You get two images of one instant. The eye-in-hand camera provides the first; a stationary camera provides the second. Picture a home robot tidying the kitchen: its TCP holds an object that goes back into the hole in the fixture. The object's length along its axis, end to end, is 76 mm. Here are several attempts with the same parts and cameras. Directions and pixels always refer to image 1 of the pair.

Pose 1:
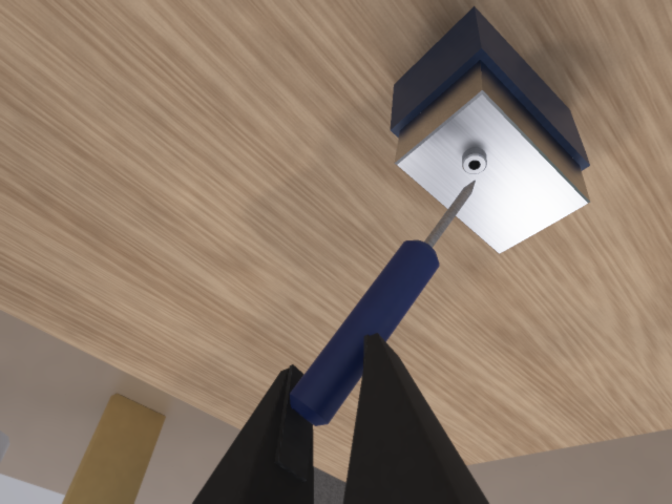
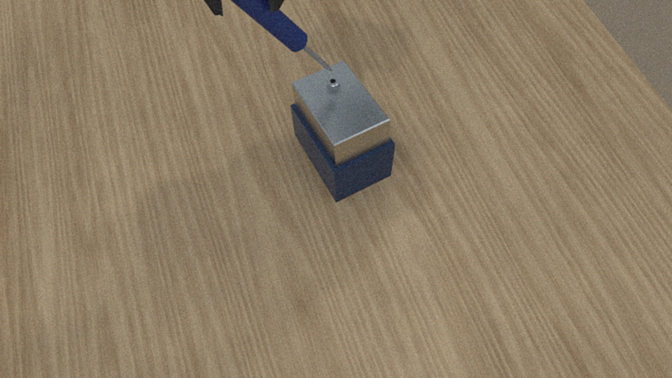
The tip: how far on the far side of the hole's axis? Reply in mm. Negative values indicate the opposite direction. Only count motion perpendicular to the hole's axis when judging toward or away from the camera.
0

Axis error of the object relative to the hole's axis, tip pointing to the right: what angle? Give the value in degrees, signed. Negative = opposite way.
30.3

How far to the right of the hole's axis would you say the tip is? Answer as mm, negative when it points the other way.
0

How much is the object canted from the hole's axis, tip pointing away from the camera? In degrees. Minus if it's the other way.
-12.9

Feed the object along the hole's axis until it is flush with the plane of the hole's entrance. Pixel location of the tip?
(474, 165)

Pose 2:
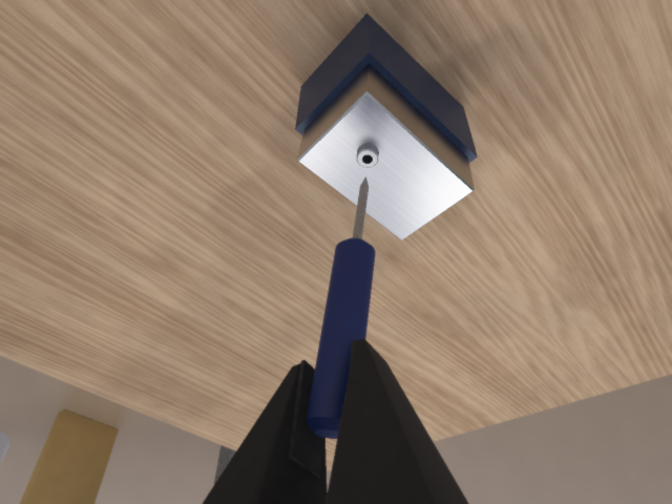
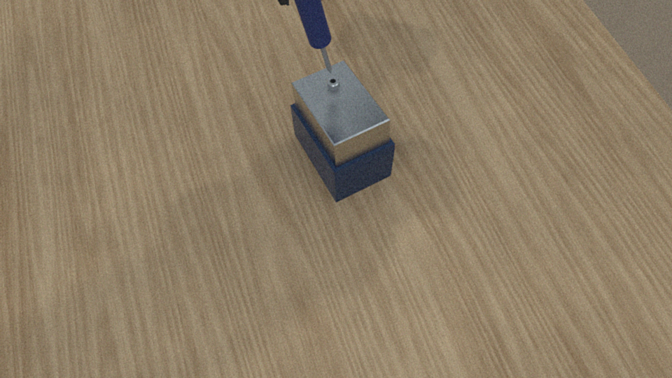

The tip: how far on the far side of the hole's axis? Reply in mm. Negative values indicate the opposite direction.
2

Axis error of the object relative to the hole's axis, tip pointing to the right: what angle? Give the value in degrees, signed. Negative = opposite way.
3.2

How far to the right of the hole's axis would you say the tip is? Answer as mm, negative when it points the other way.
0

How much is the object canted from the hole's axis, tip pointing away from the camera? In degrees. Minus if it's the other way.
-10.9

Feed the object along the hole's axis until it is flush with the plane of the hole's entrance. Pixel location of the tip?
(366, 163)

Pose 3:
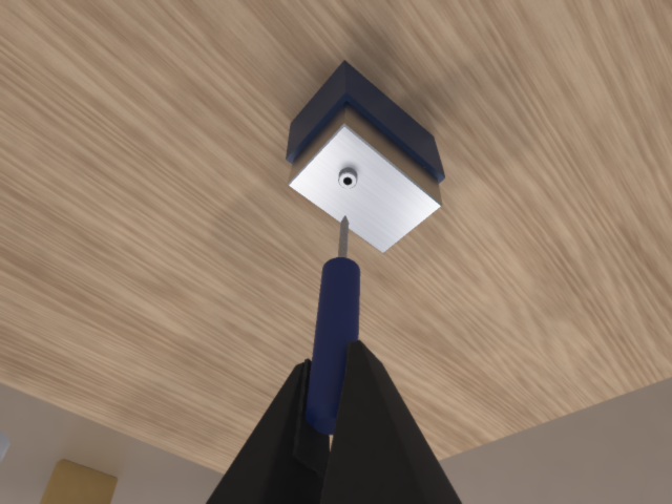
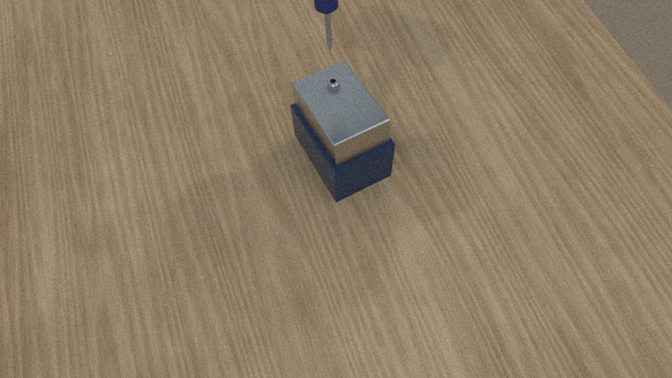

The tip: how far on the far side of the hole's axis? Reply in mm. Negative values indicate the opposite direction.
0

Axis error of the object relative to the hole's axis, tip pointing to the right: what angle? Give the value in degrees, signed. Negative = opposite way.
0.0

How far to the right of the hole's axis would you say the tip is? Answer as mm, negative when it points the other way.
0

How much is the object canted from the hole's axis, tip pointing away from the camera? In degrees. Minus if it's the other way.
0.0

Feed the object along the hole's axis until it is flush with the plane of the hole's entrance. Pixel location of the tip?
(347, 181)

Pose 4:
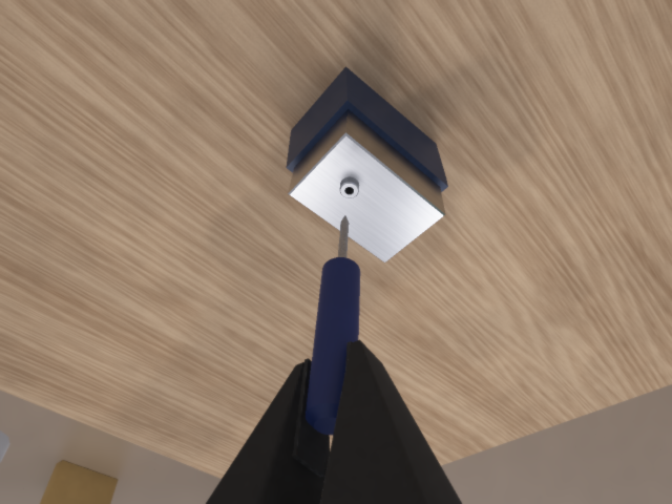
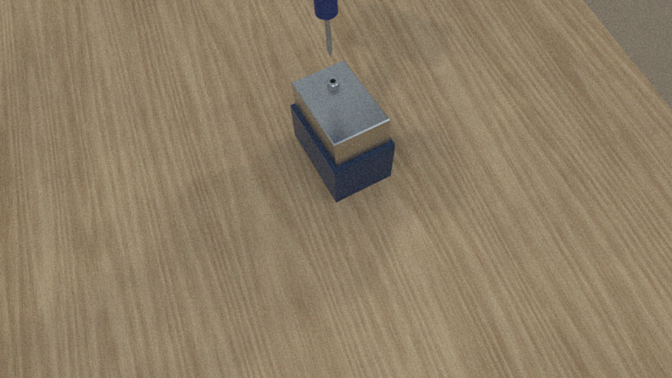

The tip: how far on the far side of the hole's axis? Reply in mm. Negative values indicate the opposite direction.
-1

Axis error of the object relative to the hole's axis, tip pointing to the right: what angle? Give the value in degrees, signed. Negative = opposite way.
0.0

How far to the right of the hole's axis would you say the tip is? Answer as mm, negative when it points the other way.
-1

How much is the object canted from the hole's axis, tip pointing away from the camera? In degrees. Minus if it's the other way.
0.0

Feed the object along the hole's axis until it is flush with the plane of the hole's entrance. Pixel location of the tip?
(347, 188)
